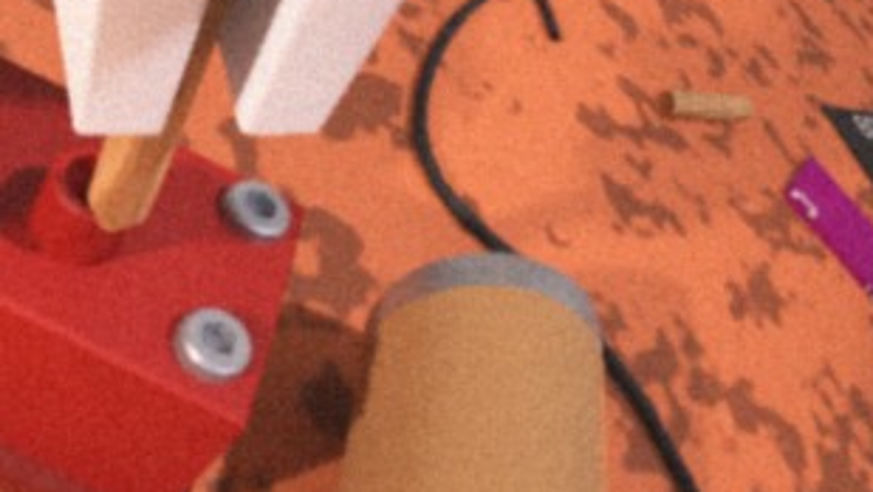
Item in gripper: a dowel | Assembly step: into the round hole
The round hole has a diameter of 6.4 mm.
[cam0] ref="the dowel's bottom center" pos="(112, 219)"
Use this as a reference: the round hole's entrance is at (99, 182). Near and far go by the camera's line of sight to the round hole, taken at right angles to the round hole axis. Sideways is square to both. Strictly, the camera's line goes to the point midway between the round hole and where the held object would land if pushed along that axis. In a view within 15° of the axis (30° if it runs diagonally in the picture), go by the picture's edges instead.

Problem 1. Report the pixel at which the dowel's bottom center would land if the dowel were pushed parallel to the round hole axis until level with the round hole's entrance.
(110, 222)
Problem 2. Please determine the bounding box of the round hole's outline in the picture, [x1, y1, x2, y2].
[65, 154, 133, 210]
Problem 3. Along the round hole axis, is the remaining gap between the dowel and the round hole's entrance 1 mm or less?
yes
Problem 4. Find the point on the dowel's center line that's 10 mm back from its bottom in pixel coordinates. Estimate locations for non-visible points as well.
(137, 151)
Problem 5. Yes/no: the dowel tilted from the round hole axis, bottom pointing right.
yes
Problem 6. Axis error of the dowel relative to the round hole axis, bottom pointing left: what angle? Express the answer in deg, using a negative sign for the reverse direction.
-5.0
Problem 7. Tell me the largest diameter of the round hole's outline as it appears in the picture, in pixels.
72 px
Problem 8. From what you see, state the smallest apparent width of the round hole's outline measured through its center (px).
51 px
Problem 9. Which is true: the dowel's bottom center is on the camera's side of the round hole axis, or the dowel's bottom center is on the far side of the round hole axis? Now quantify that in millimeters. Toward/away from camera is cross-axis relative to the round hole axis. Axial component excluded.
camera's side, 3.7 mm
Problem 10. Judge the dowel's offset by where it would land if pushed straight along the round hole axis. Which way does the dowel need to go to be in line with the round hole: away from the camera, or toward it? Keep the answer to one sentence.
It needs to go away from the camera.
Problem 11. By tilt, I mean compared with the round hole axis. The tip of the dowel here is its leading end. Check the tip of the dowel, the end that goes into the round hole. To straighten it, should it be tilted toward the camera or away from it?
Toward the camera
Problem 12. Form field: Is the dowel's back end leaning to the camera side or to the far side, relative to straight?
The back end leans 11.0° to the camera side.
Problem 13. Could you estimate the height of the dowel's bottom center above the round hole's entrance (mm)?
0.4 mm
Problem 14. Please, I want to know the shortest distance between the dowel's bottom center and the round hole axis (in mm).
4.4 mm
